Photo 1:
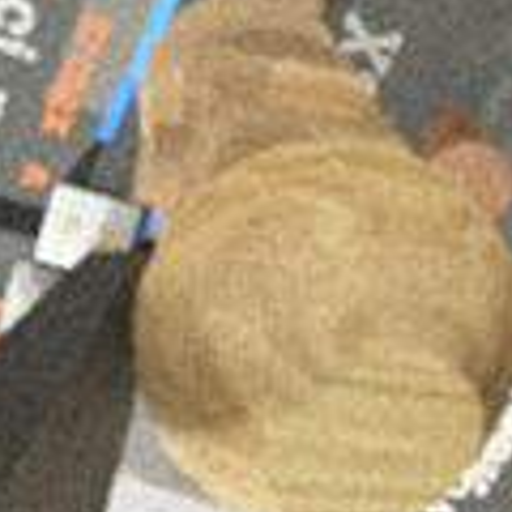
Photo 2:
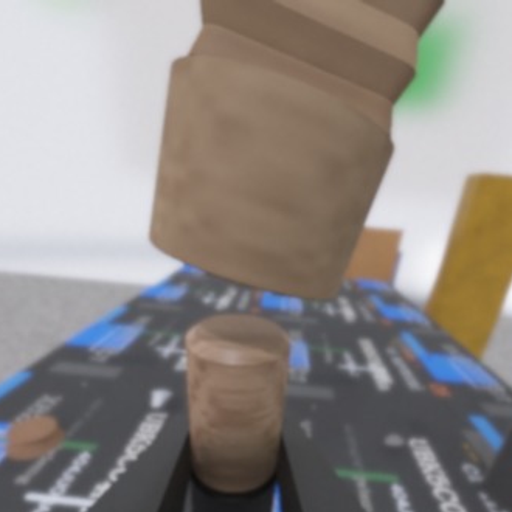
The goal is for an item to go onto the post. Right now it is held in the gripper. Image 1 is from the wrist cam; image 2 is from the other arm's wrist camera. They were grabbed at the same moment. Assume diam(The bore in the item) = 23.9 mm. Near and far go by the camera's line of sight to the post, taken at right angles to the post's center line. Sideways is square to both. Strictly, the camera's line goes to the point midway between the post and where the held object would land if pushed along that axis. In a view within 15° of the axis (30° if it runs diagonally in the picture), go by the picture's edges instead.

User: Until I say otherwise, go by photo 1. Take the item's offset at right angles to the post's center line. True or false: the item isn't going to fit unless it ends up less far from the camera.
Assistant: True
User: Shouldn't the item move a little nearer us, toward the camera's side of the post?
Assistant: Yes
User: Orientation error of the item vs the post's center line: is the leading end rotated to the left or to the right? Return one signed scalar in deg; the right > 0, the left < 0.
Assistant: -13
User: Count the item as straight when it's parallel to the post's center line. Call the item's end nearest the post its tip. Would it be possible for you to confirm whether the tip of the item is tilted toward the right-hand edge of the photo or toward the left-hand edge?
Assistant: It is tilted toward the left-hand edge.
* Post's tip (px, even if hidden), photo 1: (253, 44)
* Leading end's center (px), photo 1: (244, 89)
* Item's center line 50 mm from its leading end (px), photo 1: (298, 236)
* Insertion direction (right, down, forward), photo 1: [-0.04, -0.38, 0.93]
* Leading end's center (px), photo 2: (246, 265)
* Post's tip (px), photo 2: (239, 330)
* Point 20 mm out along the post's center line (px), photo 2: (243, 226)
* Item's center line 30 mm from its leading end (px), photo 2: (303, 50)
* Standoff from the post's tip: 14.2 mm
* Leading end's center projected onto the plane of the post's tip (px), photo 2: (243, 337)
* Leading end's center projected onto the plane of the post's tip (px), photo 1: (252, 63)
